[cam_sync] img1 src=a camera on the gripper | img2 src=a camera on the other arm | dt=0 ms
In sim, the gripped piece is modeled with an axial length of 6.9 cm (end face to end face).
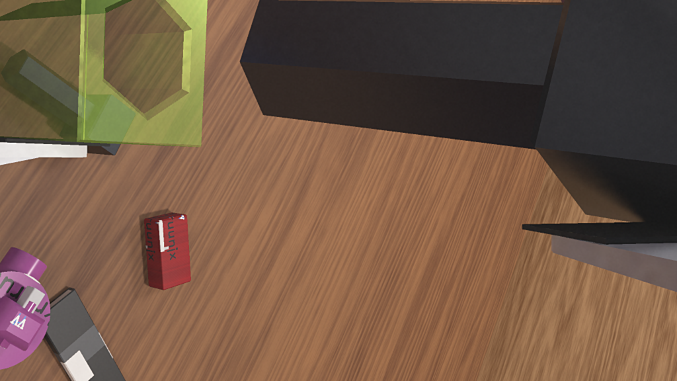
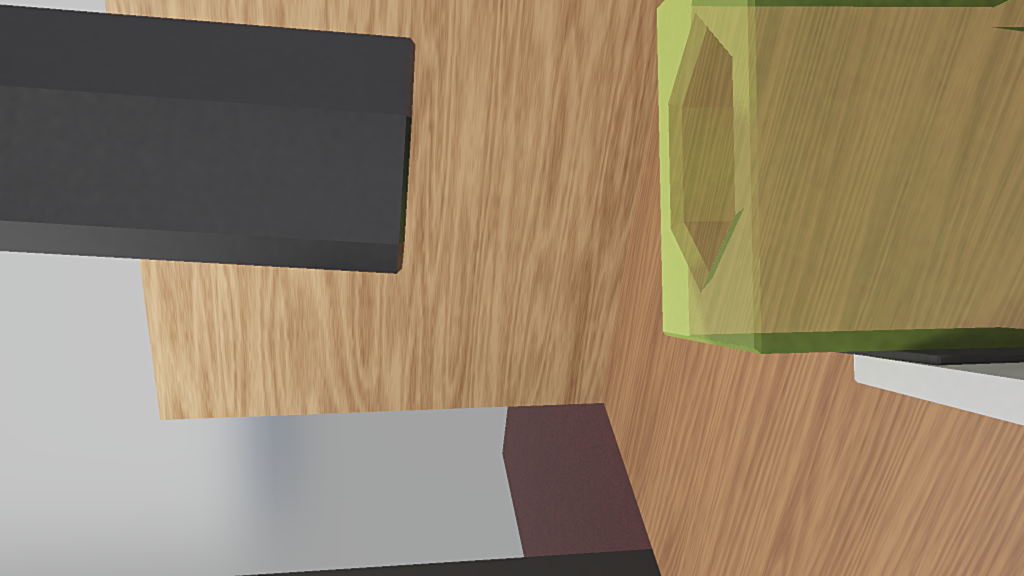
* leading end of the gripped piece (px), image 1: (279, 55)
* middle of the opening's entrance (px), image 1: (150, 53)
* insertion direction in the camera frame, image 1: [-0.85, -0.08, 0.52]
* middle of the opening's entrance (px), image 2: (698, 152)
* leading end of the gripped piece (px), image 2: (408, 159)
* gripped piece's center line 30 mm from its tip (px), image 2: (42, 134)
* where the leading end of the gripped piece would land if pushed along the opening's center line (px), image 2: (682, 157)
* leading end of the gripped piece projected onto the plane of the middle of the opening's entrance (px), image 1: (171, 58)

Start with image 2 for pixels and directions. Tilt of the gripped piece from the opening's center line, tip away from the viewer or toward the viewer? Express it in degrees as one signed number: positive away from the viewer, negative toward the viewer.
1

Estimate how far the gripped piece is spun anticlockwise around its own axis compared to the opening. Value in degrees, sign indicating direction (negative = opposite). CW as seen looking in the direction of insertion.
-17

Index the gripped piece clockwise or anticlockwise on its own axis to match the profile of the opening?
anticlockwise

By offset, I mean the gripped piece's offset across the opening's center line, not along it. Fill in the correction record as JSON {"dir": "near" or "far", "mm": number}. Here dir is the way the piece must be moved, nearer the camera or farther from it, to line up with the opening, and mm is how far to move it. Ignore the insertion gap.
{"dir": "near", "mm": 5}

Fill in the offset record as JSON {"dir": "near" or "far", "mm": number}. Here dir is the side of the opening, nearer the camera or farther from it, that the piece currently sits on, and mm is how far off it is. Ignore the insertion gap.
{"dir": "far", "mm": 5}

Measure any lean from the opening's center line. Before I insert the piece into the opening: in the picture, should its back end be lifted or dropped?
Dropped

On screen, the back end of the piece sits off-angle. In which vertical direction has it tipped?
Up

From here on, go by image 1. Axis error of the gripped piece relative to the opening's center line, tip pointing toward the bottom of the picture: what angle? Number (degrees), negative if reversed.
-4

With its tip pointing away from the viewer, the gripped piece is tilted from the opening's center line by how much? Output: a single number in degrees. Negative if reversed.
2

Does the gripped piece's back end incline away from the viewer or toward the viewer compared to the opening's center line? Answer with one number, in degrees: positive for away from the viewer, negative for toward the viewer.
-2
